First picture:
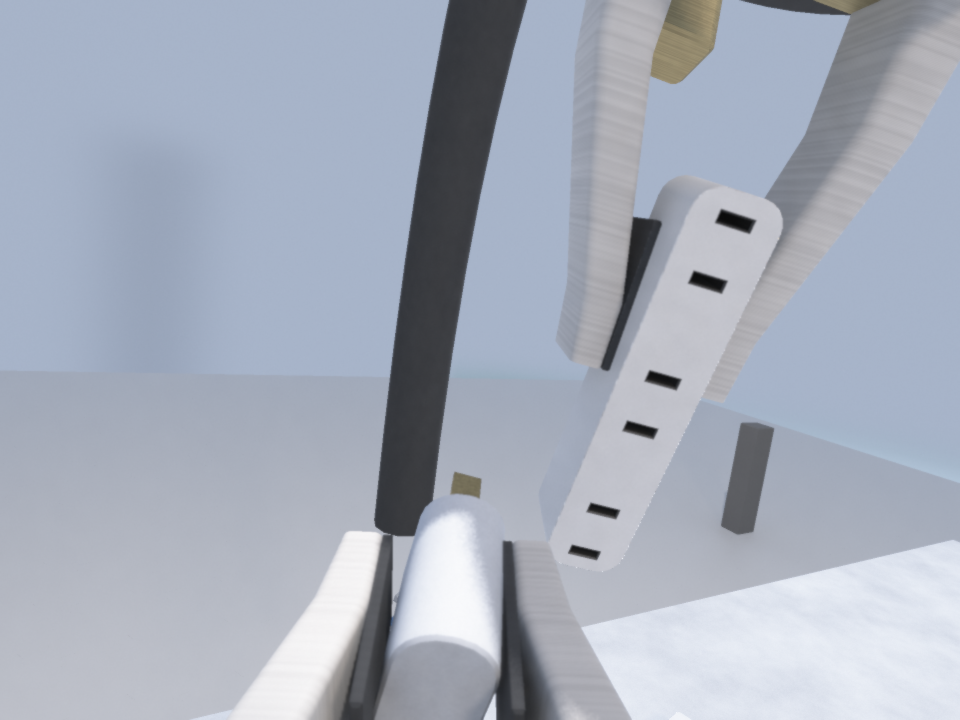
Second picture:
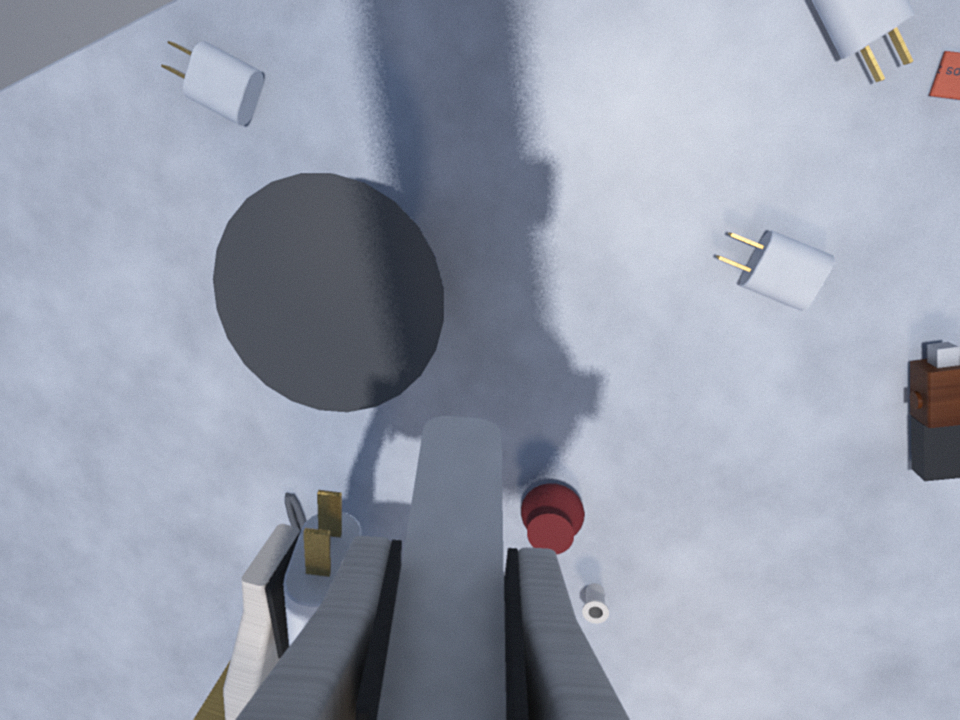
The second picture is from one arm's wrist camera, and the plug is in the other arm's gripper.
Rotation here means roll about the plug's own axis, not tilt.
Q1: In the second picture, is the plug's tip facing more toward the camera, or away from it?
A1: toward
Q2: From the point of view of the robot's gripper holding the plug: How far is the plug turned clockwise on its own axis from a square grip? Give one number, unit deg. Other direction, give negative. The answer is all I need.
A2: 12
